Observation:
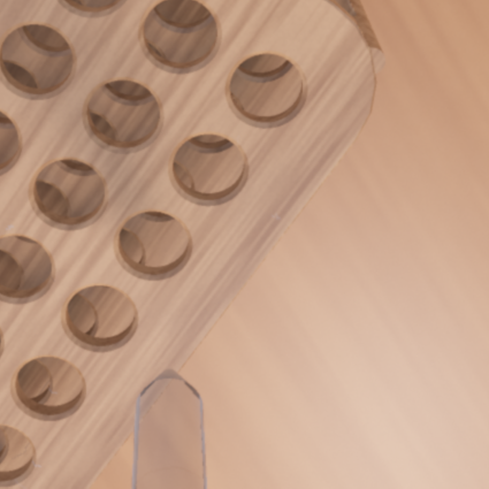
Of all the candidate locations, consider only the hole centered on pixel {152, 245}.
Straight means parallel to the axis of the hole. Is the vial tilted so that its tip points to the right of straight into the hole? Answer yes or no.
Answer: no
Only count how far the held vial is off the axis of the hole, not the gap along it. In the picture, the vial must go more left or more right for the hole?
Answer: More left
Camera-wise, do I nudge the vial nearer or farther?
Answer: nearer
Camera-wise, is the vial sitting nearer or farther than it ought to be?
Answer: farther
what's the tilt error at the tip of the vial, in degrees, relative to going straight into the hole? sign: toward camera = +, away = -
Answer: -2°
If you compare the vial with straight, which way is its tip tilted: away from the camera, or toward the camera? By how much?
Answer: Away from the camera, 2 degrees
